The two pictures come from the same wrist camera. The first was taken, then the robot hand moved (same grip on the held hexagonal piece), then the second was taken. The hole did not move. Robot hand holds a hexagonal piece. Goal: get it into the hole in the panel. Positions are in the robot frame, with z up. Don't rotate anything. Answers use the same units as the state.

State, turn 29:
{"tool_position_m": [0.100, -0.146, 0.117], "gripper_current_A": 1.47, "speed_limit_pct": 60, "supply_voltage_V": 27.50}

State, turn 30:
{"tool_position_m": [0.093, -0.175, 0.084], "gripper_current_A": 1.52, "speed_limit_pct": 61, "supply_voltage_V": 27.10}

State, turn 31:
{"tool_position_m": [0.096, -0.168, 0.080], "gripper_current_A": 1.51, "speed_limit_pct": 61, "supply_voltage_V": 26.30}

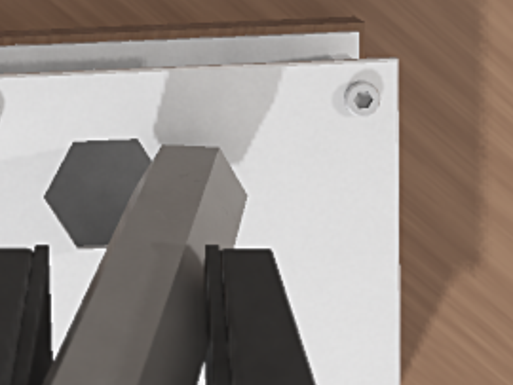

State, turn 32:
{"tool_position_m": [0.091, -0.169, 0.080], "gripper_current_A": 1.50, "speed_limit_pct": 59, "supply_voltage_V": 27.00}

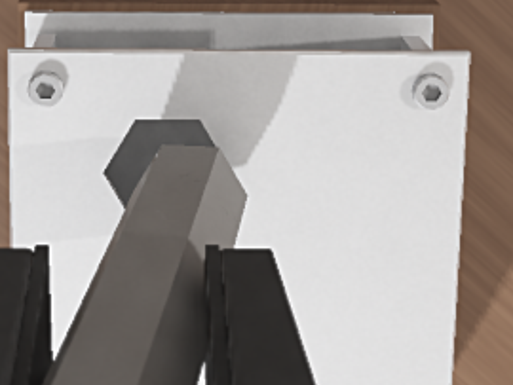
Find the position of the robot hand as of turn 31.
[0.096, -0.168, 0.080]
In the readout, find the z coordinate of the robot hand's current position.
0.080 m
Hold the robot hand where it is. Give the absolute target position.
[0.091, -0.169, 0.080]
